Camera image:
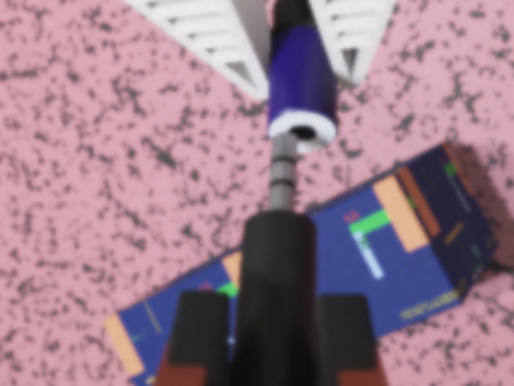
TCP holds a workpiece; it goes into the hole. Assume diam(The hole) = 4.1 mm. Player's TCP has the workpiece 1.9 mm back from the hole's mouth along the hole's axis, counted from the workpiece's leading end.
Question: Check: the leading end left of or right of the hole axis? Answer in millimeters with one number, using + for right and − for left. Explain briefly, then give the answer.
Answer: Leading end at [284, 137], hole at [302, 132]
Gap along the axis ≈ 1.9 mm
Pushed straight in, it lands at [285, 125]
Its miss has a component of 17.0 px left
Scale that way ≈ 7.49 px/mm
Offset = 17.0 / 7.49 = 2.3 mm
Answer: -2.3

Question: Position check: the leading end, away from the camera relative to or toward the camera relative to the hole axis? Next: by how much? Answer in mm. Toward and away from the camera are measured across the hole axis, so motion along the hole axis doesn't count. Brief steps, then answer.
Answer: Leading end at [284, 137], hole at [302, 132]
Gap along the axis ≈ 1.9 mm
Pushed straight in, it lands at [285, 125]
Its miss has a component of 6.8 px toward the camera
Scale that way ≈ 4.47 px/mm
Offset = 6.8 / 4.47 = 1.5 mm
Answer: 1.5 mm toward
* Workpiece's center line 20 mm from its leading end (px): [277, 273]
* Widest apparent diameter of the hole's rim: 30 px
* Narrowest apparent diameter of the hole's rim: 18 px
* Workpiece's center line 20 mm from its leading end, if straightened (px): [280, 275]
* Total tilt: 1°
